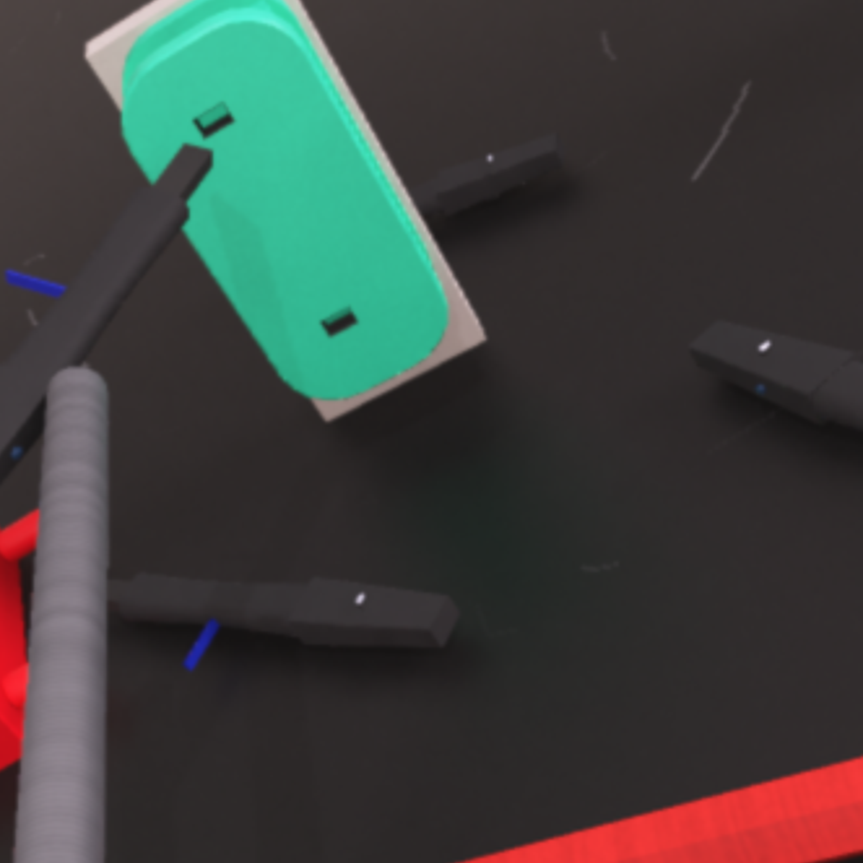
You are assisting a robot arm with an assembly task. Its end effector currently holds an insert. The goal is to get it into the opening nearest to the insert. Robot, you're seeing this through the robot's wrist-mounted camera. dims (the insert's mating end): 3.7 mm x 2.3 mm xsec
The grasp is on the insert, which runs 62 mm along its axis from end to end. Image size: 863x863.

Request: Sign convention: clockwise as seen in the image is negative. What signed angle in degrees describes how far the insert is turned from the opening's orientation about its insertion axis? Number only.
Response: -32
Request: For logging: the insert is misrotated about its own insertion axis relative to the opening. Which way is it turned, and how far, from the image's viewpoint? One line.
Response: clockwise 32 degrees
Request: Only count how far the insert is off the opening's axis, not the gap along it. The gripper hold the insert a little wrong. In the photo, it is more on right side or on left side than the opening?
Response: Left side
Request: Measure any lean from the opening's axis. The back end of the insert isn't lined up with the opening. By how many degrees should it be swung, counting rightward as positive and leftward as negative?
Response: +29°
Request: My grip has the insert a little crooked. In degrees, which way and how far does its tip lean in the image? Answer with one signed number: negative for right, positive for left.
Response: -29°
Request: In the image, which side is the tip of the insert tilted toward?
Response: Right
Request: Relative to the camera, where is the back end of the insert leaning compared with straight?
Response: Away from the camera
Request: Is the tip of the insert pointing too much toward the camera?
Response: Yes
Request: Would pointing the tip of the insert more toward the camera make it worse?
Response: Yes
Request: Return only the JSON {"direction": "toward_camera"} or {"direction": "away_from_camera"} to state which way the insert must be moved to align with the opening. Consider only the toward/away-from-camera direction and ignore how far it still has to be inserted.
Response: {"direction": "toward_camera"}
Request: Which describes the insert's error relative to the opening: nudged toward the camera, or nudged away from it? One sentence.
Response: It's nudged away from the camera.
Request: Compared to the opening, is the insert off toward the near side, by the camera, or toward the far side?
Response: Toward the far side, 3 mm.
